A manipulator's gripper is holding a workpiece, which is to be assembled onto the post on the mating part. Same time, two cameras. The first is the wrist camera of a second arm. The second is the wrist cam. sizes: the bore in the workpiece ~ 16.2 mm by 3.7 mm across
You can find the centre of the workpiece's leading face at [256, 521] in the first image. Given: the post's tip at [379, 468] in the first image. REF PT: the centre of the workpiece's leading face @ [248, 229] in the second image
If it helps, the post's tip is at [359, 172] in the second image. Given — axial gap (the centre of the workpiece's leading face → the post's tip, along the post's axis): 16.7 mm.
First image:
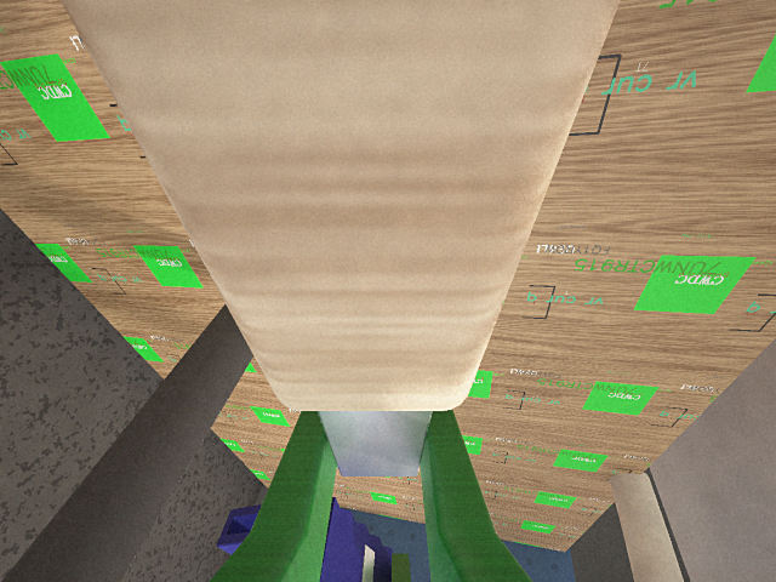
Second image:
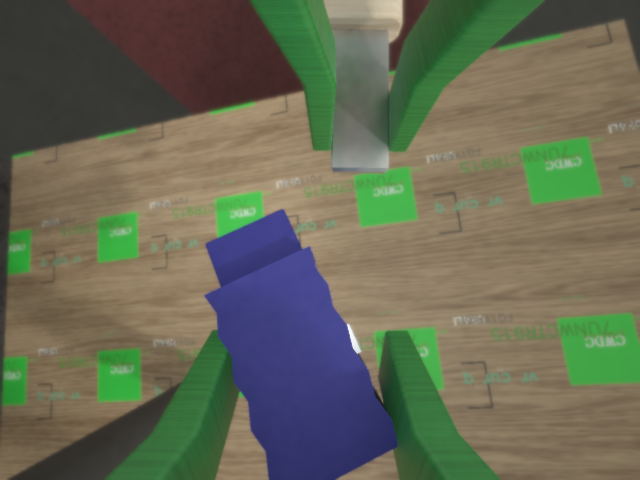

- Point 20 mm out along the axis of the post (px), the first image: [380, 491]
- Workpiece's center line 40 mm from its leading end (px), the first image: [341, 579]
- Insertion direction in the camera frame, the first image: [0.00, -0.68, -0.73]
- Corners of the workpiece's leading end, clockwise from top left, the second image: [203, 243], [283, 207], [288, 218], [217, 250]
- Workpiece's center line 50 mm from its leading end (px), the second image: [335, 438]
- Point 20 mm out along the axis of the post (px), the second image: [359, 244]
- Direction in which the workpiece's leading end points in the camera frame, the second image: [-0.42, -0.87, 0.24]
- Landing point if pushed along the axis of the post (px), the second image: [249, 163]
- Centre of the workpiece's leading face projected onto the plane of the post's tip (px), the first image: [231, 506]
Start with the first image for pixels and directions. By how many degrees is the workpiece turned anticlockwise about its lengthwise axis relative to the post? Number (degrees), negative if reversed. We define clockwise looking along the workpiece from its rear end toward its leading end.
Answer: 1
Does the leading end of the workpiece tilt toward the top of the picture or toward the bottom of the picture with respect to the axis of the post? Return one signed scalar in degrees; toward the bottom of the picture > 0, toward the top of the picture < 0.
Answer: -13
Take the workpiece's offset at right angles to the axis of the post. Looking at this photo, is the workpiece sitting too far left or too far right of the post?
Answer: It's sitting too far left.
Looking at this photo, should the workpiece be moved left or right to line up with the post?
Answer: It should be moved right.
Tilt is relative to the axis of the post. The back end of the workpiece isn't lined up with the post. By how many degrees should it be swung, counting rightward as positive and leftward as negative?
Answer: -25°
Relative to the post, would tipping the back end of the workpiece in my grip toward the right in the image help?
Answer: No
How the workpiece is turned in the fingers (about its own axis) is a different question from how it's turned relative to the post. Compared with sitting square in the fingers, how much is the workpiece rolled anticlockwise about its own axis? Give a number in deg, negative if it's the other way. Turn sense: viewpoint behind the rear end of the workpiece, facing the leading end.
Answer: 3
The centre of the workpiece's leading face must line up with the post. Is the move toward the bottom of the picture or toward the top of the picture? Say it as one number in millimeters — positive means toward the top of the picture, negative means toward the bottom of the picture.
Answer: 6.9
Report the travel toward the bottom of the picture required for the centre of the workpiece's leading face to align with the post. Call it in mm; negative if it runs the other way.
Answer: -6.9
